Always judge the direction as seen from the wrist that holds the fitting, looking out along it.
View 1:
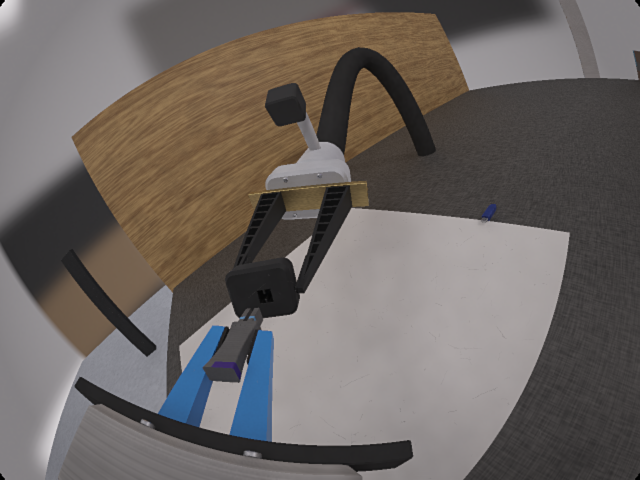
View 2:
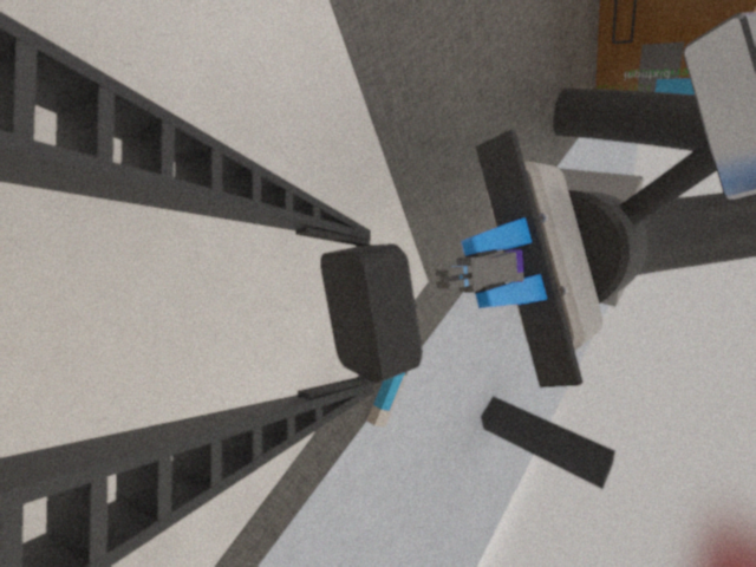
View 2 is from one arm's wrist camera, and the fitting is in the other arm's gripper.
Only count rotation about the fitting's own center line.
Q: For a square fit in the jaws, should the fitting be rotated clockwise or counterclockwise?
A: clockwise
